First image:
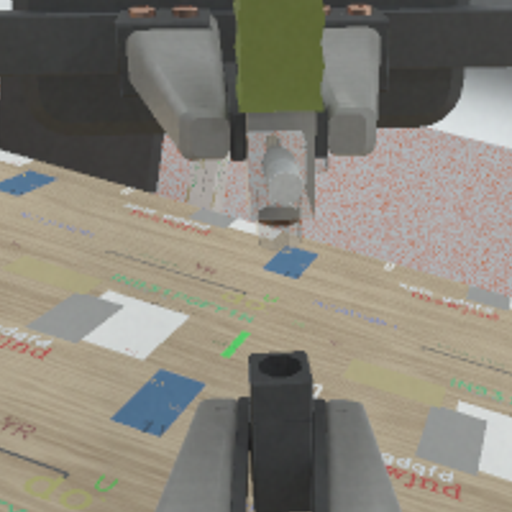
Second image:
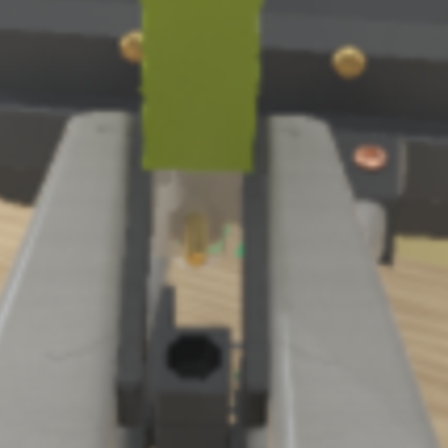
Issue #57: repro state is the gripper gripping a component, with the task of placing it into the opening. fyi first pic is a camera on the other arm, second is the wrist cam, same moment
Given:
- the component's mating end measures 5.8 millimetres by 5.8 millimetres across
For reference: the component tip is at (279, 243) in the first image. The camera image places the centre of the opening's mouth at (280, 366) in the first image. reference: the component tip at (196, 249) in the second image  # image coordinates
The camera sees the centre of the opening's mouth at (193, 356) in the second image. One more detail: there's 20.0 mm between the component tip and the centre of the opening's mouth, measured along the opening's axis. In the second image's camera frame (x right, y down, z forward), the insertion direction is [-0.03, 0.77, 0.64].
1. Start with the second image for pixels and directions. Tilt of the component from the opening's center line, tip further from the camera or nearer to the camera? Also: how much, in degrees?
0.0°
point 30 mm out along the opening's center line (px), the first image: (278, 174)
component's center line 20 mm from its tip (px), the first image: (277, 102)
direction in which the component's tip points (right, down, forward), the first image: [-0.01, 0.91, 0.42]
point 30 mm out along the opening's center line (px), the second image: (197, 188)
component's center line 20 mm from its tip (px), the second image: (198, 122)
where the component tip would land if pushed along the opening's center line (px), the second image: (193, 356)
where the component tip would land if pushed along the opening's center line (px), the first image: (280, 366)
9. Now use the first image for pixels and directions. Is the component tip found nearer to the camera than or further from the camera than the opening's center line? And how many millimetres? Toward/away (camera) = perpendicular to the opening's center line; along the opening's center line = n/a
0.0 mm
